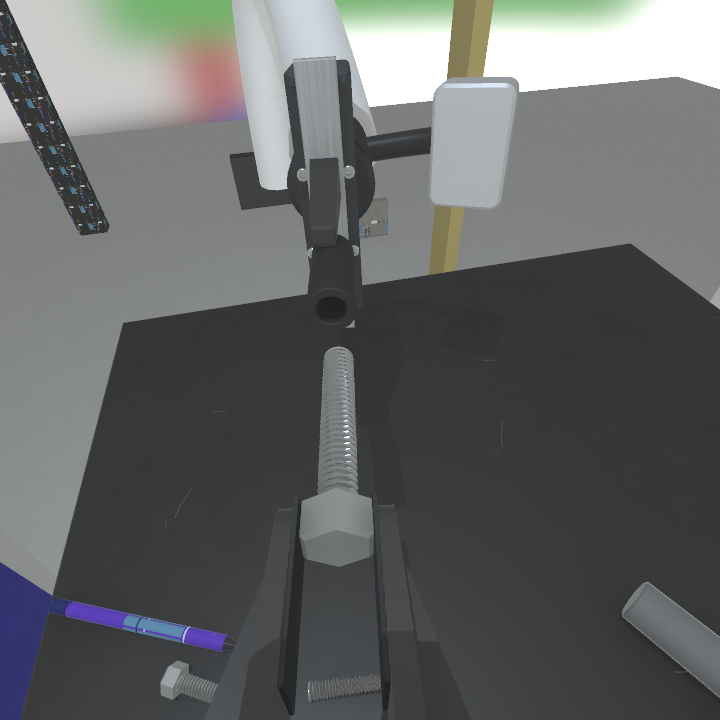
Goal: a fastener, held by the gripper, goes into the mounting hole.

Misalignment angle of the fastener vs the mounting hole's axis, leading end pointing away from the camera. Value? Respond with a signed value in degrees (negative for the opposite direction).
0.0
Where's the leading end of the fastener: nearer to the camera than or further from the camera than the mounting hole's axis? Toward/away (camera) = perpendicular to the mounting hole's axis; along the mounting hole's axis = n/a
further
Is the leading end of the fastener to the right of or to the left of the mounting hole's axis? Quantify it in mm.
2.2 mm right
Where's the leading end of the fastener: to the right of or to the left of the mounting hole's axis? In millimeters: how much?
2.2 mm right
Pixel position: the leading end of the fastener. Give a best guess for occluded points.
(338, 357)
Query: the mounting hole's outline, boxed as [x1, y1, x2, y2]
[315, 297, 346, 323]
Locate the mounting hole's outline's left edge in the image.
(315, 310)
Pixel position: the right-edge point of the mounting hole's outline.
(346, 311)
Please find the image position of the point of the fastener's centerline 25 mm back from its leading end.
(338, 428)
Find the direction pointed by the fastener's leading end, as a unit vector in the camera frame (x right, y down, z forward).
[-0.03, -0.63, 0.78]
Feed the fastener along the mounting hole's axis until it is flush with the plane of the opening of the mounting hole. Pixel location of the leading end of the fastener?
(338, 318)
